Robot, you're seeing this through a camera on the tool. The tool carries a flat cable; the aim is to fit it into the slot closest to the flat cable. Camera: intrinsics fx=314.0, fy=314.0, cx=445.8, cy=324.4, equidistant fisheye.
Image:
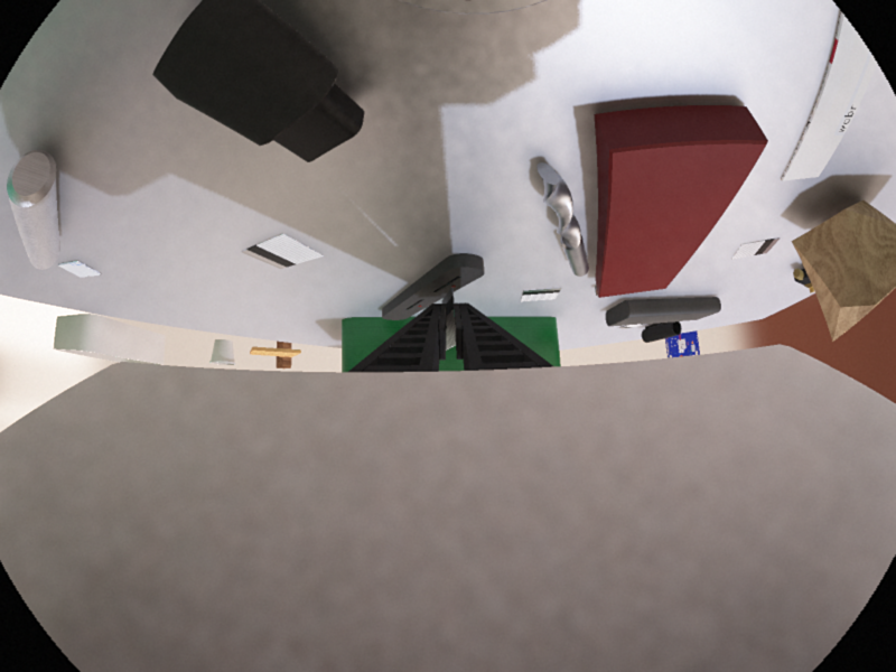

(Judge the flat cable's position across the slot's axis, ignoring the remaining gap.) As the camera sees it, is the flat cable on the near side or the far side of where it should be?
the far side

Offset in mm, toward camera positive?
-7 mm
